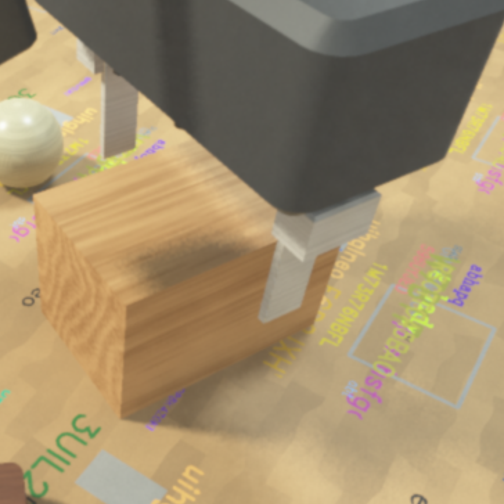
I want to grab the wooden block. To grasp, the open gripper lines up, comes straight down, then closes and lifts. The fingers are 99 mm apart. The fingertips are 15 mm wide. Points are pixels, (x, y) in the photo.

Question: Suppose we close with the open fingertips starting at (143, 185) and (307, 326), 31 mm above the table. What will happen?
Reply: It's held firmly, and lifts cleanly.
